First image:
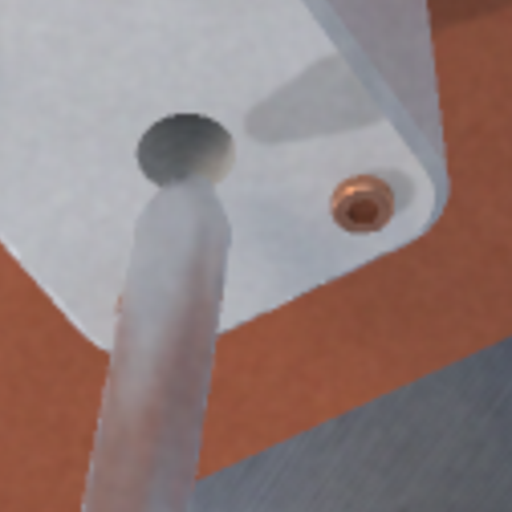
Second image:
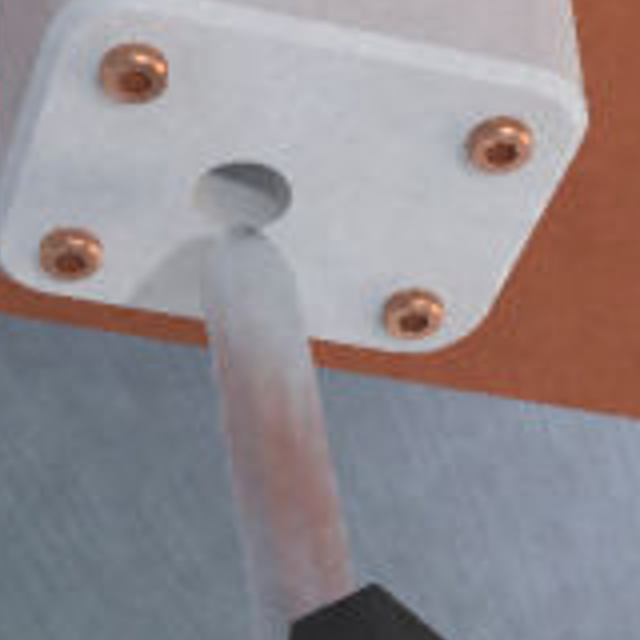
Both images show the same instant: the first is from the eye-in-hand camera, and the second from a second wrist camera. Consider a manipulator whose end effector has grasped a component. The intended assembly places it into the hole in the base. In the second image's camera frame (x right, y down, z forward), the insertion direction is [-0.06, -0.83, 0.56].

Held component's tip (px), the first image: (189, 196)
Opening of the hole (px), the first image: (186, 153)
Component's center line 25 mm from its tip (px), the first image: (142, 473)
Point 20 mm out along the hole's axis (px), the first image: (189, 365)
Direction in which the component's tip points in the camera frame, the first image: [0.12, -0.70, 0.70]
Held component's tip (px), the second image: (241, 247)
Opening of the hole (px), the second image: (242, 196)
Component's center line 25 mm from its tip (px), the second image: (296, 555)
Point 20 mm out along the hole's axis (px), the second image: (252, 448)
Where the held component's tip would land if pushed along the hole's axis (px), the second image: (239, 197)
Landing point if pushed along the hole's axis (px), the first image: (189, 154)
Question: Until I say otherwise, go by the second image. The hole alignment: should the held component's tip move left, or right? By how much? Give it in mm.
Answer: 0 mm
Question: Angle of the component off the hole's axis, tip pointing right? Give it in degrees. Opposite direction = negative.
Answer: -5
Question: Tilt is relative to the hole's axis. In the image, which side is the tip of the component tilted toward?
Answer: Left
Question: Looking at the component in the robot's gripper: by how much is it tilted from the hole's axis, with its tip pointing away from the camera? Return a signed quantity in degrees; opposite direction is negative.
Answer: 4
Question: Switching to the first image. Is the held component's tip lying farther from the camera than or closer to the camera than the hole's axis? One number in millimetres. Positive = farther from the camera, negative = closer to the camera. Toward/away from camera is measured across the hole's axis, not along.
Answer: 0
